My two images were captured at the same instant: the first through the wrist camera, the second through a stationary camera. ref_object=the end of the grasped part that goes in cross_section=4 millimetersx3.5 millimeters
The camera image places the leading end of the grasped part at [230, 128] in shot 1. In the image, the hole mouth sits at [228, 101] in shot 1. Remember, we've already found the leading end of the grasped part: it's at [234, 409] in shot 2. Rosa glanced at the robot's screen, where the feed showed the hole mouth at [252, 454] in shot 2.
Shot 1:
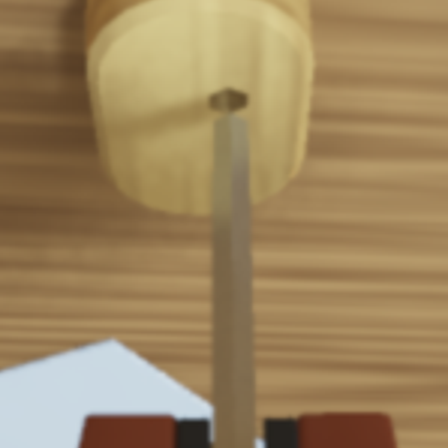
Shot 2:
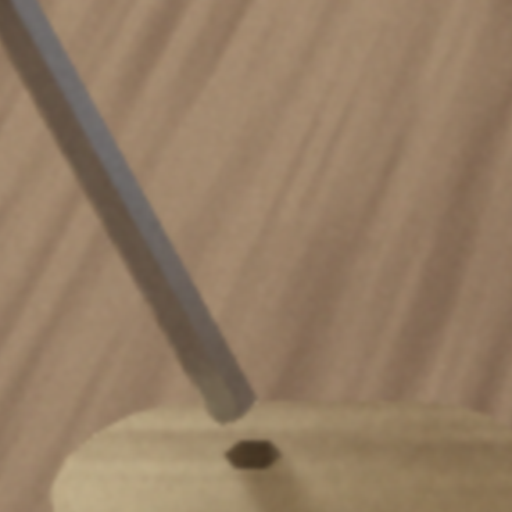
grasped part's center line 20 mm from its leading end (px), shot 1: [232, 260]
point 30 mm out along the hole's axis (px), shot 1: [242, 376]
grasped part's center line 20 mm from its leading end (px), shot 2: [115, 196]
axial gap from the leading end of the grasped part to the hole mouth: 4.0 mm
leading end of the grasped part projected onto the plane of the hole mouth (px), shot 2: [237, 454]
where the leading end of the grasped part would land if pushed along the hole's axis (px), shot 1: [228, 94]

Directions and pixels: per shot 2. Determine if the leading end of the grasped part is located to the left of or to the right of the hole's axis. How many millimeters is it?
1.1 mm left

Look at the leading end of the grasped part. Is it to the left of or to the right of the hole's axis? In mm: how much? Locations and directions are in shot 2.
1.1 mm left

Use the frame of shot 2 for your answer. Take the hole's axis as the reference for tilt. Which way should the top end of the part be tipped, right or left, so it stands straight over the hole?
It should be tipped right.

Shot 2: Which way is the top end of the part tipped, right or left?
It's tipped left.

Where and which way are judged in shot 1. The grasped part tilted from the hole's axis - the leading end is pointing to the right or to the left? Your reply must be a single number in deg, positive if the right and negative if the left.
1

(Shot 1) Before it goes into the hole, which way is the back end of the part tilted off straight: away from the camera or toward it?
The back end is tilted 22° toward the camera.

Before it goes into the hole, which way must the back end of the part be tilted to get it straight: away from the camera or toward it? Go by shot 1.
The back end must be tilted 22° away from the camera.
